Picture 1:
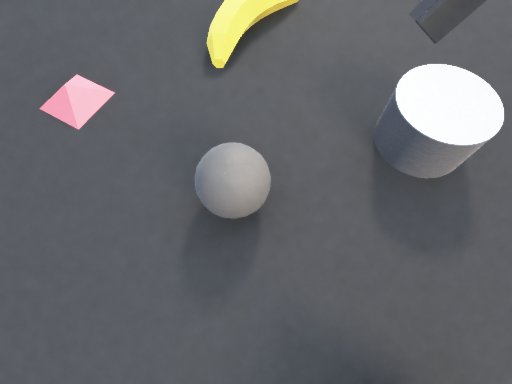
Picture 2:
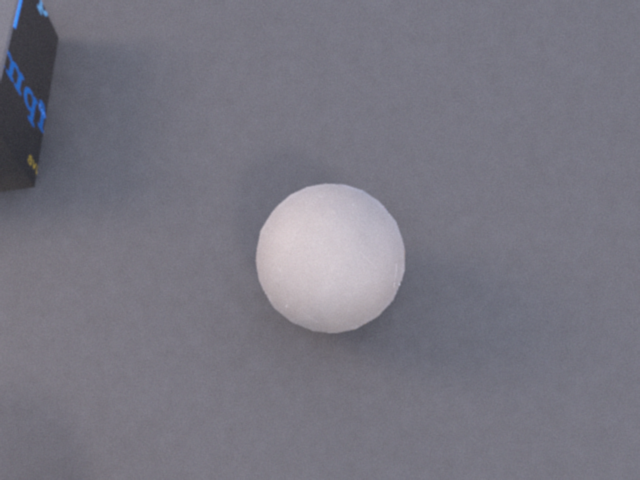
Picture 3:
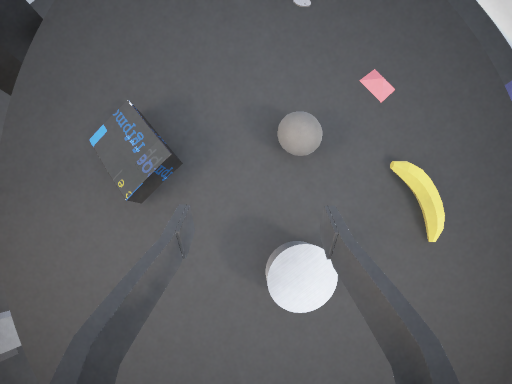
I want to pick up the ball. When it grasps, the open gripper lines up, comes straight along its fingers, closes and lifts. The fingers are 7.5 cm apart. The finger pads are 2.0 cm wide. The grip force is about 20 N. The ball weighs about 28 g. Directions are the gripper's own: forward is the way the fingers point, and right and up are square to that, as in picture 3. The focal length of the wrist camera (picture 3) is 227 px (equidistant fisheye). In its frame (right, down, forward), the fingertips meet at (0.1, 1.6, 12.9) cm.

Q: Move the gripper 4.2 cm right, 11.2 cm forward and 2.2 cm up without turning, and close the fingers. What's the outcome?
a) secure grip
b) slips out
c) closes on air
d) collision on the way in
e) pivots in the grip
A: a

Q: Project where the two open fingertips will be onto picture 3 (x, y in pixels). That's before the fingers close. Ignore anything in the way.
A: (262, 127) and (337, 130)

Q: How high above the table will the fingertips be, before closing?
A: 2.8 cm

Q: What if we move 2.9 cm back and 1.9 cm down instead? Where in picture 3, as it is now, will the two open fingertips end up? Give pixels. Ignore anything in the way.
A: (187, 276) and (325, 277)

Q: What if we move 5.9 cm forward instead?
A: (210, 172) and (304, 173)

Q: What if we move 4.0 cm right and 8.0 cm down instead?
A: (259, 295) and (347, 290)

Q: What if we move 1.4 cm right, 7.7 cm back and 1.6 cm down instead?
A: (197, 363) and (374, 354)

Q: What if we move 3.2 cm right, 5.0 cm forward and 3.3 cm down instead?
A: (250, 212) and (336, 212)

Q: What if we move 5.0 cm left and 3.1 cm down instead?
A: (135, 248) and (237, 255)

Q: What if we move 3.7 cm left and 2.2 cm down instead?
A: (148, 241) and (258, 246)

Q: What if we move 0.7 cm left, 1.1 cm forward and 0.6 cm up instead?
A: (185, 198) and (308, 199)
